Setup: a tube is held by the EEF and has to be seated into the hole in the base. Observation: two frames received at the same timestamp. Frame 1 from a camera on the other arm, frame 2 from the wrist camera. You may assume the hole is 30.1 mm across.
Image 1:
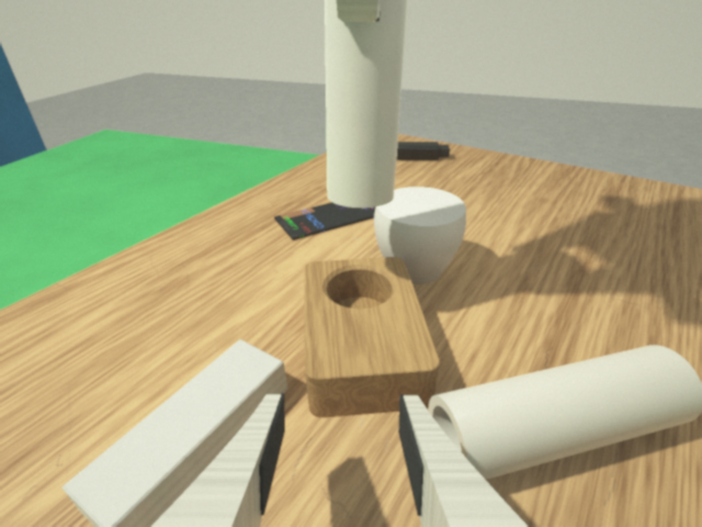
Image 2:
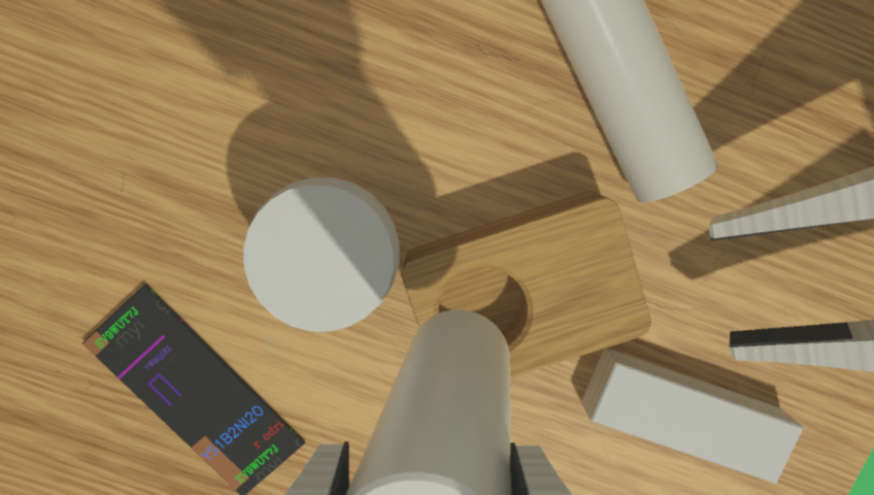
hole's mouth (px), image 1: (359, 285)
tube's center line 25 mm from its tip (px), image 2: (451, 394)

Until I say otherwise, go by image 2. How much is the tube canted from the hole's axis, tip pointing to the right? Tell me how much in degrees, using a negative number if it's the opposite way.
6
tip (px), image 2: (459, 358)
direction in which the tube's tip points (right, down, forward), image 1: [-0.01, 0.87, 0.49]
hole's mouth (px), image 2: (483, 312)
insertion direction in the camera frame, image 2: [-0.01, -0.19, 0.98]
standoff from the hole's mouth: 39 mm
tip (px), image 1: (360, 196)
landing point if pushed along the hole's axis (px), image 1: (360, 272)
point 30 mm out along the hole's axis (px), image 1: (359, 227)

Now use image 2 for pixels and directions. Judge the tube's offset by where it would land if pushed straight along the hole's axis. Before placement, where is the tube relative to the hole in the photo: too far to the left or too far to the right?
It's too far to the left.
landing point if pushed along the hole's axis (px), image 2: (454, 317)
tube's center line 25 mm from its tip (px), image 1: (362, 134)
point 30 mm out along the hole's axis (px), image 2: (491, 341)
